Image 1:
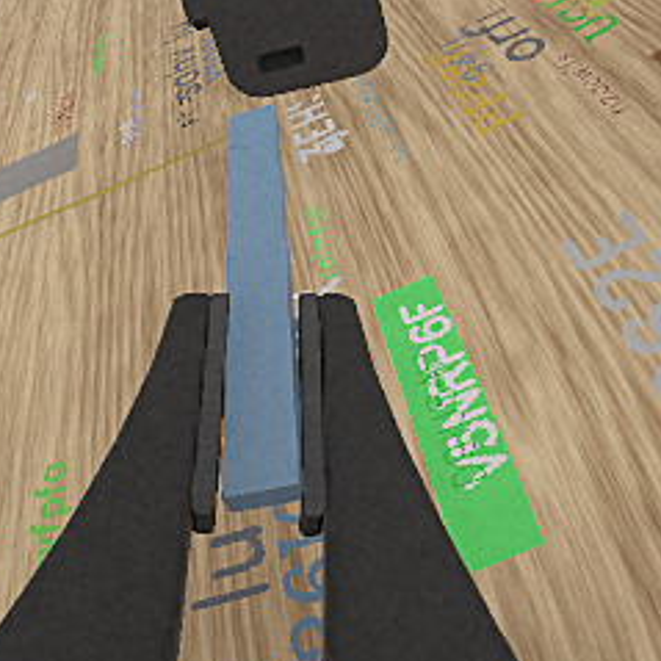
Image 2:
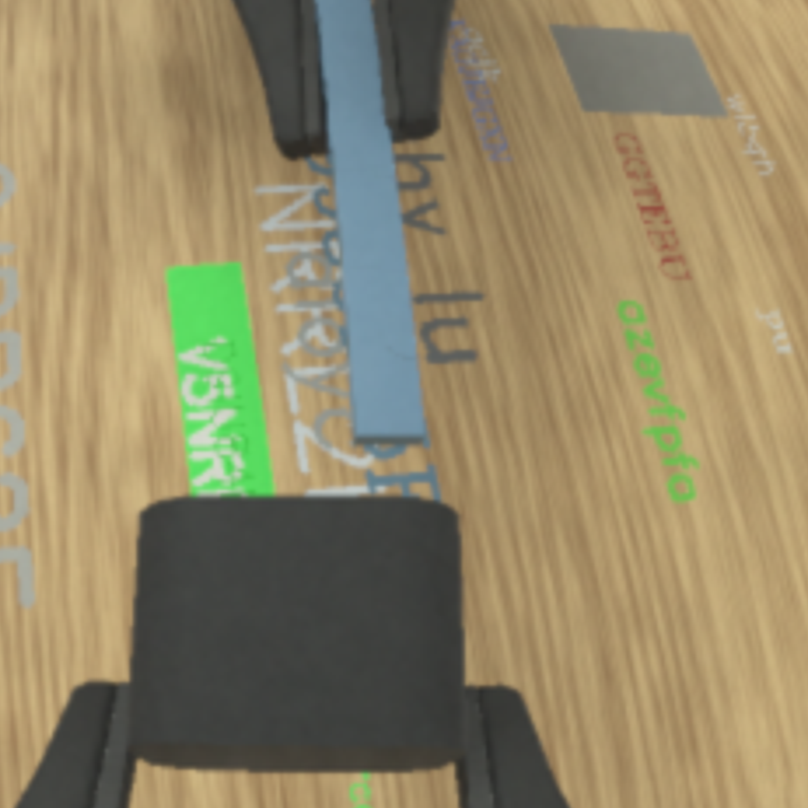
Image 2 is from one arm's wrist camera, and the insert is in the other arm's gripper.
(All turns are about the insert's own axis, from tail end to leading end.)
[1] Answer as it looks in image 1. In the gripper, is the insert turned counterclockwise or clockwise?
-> Counterclockwise
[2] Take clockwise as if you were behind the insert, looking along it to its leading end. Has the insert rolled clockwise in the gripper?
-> No
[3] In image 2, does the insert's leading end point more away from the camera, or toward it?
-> Toward
